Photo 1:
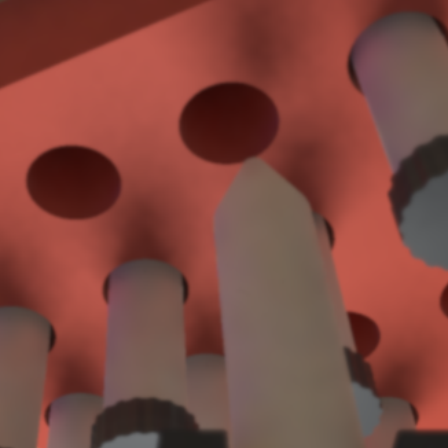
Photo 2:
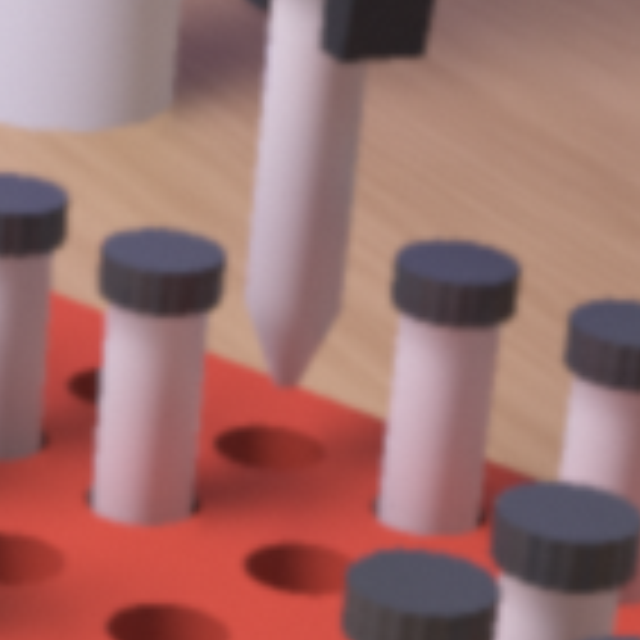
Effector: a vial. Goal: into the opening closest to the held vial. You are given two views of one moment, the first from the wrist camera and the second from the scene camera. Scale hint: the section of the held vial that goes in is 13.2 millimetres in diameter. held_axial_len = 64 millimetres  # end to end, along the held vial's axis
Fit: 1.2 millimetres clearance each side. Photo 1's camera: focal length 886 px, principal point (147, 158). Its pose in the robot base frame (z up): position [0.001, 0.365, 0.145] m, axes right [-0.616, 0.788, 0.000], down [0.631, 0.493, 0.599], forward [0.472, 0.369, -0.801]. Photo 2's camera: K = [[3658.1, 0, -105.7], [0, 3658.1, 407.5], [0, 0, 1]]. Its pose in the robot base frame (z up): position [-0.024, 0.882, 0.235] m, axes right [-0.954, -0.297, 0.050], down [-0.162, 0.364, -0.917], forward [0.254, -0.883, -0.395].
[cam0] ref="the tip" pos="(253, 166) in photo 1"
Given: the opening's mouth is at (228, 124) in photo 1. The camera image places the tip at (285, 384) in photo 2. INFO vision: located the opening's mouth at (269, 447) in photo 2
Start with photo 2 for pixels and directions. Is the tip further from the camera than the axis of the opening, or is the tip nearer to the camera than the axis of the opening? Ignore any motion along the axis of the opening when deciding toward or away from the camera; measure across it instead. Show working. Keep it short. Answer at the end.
Photo 2: tip at (285, 384), opening at (269, 447)
Photo 1: tip at (253, 166), opening at (228, 124)
Let g be the gap along the axis, d the offset away from photo 2's camera, and s the offset to the right in photo 2
s ≈ 1.3 mm
In photo 2 it looks 8.8 mm out along the axis: 0.92 g + 0.4 d = 8.8
In photo 1 it looks 2.8 mm across the axis (right is positive): -0.79 d + 0.61 s = 2.8
Solving: g = 10.7 mm, d = -2.5 mm
Answer: Nearer
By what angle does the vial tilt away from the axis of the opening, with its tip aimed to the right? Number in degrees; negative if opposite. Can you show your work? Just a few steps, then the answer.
Tip at (285, 384)
30 mm back along its center line: (306, 177)
If it were straight, that would be at (306, 177)
The difference has a component of 0.0 px to the right
At about 7.56 px/mm, that's 0.0 / 7.56 = 0.0 mm
Its back end leans asin(0.0 / 30) = 0° that way
Answer: 0
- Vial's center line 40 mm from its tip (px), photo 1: (289, 390)
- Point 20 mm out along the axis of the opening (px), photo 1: (239, 208)
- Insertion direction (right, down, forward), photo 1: [0.00, -0.60, 0.80]
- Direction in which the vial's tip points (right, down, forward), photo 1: [0.00, -0.60, 0.80]
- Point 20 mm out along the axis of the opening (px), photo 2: (282, 313)
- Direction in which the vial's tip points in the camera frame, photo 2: [-0.05, 0.92, 0.40]
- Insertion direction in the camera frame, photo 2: [-0.05, 0.92, 0.40]
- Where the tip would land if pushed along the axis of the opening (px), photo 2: (278, 455)
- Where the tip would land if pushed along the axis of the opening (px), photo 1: (247, 124)
